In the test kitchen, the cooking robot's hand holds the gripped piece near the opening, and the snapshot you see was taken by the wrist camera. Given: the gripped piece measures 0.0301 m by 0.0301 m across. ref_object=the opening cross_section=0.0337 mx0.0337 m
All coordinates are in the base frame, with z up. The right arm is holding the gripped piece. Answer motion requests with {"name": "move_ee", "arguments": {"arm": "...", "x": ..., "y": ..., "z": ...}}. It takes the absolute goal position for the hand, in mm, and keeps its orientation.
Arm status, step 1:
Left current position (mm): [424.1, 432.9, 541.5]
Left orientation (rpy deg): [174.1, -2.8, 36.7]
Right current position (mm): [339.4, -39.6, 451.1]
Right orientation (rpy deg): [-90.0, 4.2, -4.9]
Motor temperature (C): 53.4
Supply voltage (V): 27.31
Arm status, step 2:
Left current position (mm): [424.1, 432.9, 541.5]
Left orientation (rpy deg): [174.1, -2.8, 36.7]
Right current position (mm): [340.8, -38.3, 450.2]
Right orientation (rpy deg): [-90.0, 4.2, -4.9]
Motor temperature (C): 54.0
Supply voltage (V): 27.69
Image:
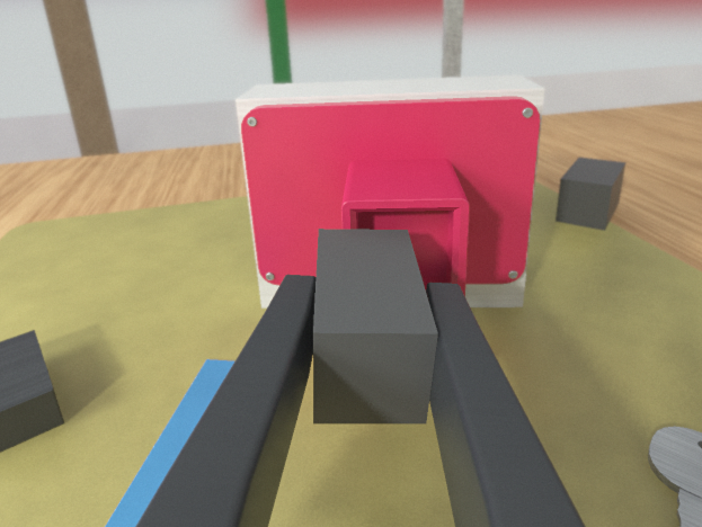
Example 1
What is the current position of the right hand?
[340.8, -38.3, 450.2]
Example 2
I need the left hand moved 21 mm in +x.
{"name": "move_ee", "arguments": {"arm": "left", "x": 445.1, "y": 432.9, "z": 541.5}}
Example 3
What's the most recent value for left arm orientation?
[174.1, -2.8, 36.7]
